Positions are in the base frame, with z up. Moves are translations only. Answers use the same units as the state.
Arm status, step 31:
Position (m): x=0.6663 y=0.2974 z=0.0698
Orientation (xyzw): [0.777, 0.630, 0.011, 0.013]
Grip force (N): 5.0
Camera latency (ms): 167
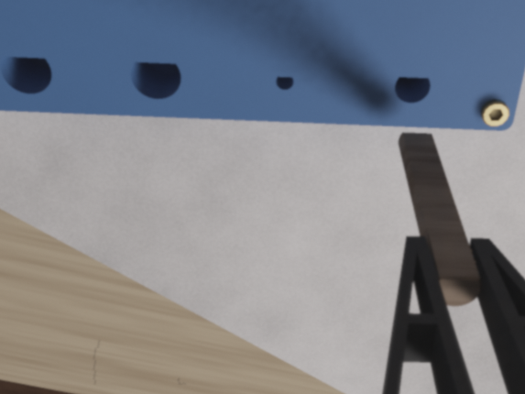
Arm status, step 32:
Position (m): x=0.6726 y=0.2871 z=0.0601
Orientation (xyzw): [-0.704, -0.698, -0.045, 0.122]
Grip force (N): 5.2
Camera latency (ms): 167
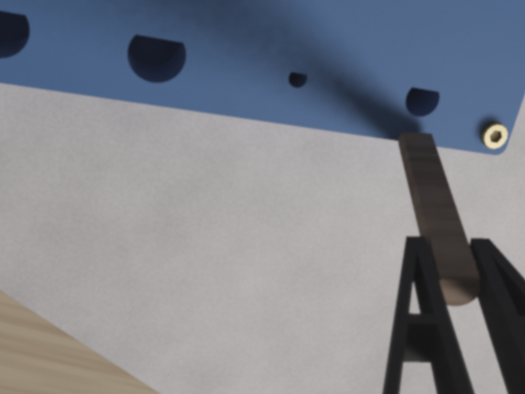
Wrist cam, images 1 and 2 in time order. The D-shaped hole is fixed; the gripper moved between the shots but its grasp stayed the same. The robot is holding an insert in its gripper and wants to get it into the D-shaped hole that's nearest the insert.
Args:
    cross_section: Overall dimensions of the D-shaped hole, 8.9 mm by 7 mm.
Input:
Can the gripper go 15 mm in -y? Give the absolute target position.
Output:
x=0.6726 y=0.2721 z=0.0601
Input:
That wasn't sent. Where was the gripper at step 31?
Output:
x=0.6663 y=0.2974 z=0.0698
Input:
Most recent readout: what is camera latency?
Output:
167 ms
